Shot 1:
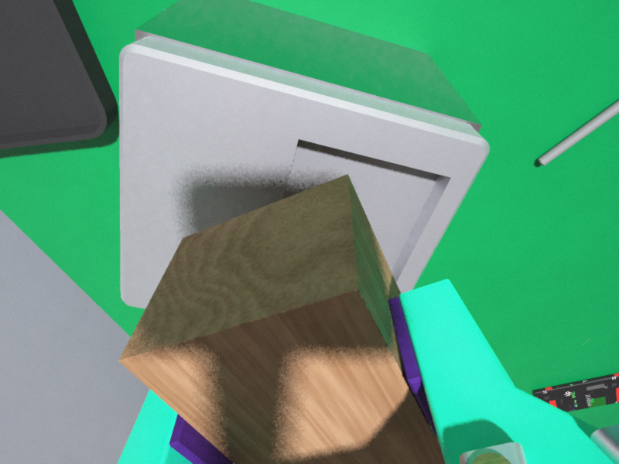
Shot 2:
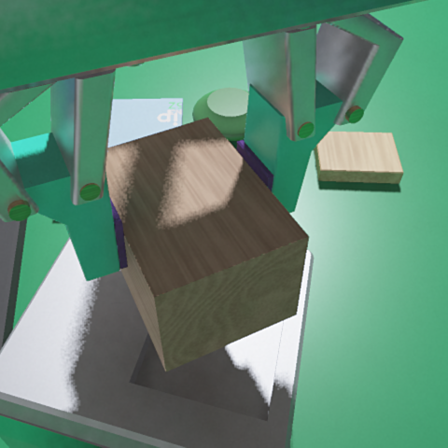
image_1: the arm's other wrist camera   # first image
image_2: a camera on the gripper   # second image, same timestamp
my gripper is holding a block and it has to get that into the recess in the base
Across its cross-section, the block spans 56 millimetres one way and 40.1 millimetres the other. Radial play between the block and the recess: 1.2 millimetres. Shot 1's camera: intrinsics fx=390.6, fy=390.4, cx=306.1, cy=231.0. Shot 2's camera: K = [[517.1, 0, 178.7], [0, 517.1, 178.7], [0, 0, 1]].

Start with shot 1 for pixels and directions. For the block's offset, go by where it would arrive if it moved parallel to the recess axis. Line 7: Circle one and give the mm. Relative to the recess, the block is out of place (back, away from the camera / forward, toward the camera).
Forward, toward the camera, 3 mm

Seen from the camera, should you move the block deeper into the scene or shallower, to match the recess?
Deeper

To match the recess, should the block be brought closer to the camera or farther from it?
Farther

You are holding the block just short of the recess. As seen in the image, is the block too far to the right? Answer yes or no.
No

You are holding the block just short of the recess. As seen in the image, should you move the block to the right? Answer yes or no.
Yes

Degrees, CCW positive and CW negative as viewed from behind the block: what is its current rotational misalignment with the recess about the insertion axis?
39.7°

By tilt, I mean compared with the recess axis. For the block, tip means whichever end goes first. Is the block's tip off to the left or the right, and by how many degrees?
The right, 2.7°

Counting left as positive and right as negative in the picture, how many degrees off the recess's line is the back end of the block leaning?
2.7°
